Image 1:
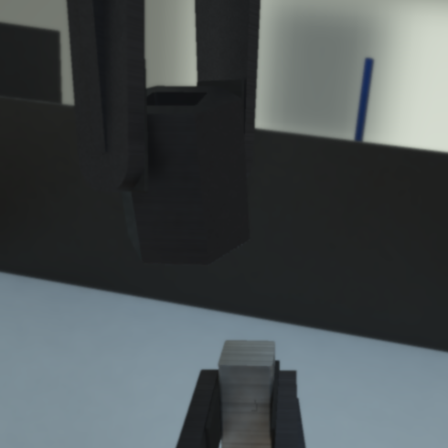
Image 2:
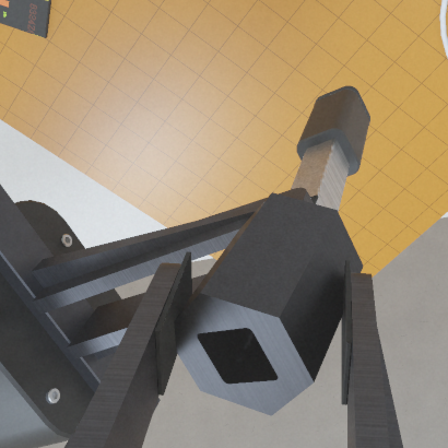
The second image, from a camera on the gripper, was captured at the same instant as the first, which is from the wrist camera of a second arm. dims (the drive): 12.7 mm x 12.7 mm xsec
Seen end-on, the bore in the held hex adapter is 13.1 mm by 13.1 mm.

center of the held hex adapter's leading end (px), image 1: (189, 239)
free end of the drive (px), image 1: (247, 352)
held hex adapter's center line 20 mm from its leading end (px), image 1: (180, 163)
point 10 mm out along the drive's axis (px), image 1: (247, 314)
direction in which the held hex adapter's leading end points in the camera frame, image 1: [0.01, 0.88, 0.48]
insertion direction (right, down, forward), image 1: [-0.01, 0.95, 0.31]
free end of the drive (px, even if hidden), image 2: (295, 259)
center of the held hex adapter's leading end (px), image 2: (300, 246)
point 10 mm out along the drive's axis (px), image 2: (288, 281)
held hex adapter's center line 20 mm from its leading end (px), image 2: (267, 303)
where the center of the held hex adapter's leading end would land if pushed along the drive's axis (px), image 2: (316, 196)
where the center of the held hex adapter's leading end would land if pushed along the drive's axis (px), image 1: (193, 324)
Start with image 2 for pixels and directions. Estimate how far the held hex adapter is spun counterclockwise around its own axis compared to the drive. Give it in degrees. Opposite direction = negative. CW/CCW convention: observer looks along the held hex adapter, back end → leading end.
-2
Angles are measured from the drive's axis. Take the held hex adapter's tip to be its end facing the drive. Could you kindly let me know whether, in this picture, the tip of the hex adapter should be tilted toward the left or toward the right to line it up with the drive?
The tip should be tilted toward the left.
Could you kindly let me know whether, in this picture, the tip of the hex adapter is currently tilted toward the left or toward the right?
The tip is tilted toward the right.
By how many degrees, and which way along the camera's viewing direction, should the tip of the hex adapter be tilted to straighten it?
6° away from the camera
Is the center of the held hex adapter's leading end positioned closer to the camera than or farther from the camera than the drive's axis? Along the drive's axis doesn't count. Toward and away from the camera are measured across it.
closer
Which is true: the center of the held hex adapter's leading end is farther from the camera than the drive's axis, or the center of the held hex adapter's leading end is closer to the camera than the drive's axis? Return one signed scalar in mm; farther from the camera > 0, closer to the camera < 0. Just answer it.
-21.9
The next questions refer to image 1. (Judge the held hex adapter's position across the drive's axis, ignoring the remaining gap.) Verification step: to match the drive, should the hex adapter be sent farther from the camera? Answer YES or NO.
NO
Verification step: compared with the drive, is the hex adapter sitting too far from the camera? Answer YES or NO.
YES
